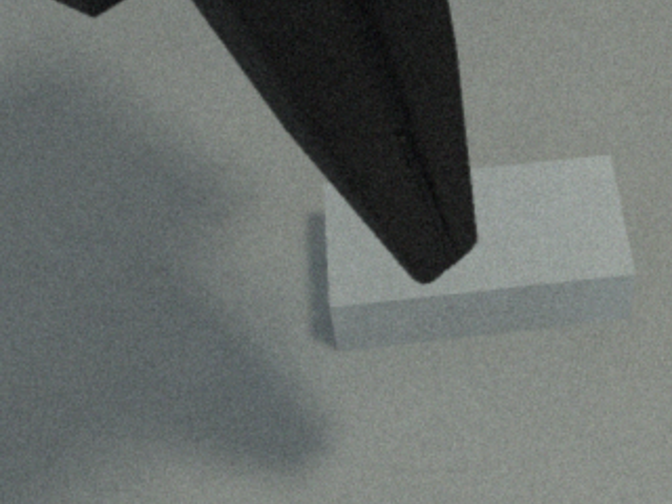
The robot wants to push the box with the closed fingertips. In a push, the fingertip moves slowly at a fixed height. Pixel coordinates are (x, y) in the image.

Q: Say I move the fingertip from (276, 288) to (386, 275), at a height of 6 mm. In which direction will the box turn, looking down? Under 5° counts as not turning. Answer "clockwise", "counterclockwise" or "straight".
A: straight
